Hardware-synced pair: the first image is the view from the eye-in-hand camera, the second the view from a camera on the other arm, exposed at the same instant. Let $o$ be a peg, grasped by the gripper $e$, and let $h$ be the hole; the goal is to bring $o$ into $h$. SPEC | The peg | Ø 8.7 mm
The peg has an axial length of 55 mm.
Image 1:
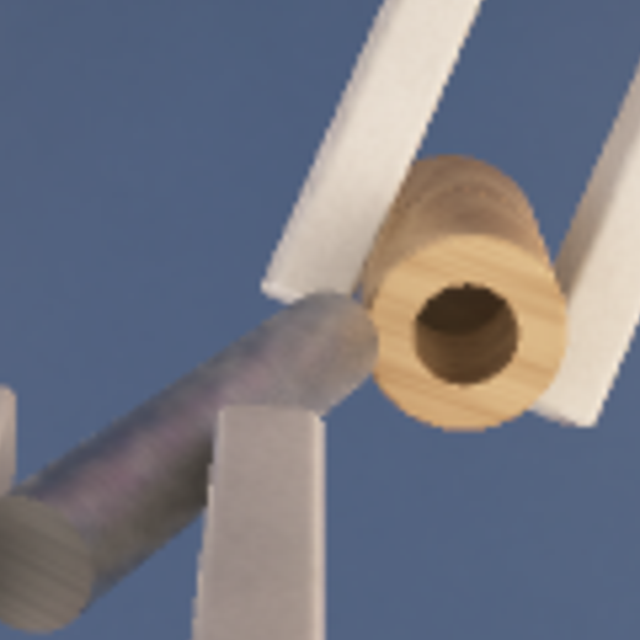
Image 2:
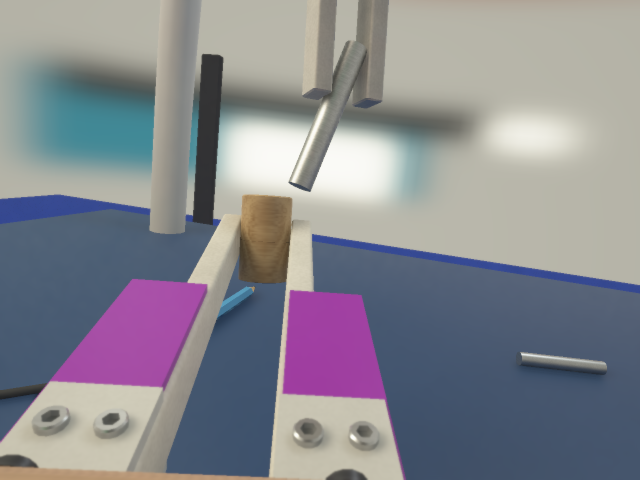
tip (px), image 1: [328, 342]
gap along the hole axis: 4.2 mm
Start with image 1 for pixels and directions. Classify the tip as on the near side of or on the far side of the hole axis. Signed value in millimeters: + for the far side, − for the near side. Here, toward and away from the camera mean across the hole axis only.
-2.1
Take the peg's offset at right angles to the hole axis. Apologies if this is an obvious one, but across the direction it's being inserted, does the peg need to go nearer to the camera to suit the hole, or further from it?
further
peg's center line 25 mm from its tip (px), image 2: [325, 122]
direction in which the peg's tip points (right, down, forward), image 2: [-0.37, 0.93, -0.06]
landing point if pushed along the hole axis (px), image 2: [298, 198]
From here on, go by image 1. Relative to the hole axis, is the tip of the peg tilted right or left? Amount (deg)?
19.1° right
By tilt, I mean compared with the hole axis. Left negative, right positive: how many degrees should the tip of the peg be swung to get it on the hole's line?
-19.1°
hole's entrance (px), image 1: [465, 335]
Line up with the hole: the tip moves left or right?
right
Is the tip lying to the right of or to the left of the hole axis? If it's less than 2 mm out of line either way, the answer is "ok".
left
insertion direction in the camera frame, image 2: [-0.06, 1.00, 0.05]
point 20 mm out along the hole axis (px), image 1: [482, 416]
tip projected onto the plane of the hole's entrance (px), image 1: [328, 326]
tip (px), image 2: [299, 186]
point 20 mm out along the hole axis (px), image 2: [270, 137]
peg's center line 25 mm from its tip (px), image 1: [214, 427]
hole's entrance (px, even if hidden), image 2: [267, 196]
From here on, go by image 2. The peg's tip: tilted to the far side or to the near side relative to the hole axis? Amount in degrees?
5.1° to the near side
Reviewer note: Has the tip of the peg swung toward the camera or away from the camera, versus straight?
The tip has swung 5.1° toward the camera.
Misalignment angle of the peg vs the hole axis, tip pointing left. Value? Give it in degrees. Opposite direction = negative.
19.2
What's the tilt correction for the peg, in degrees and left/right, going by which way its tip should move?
19.2° right
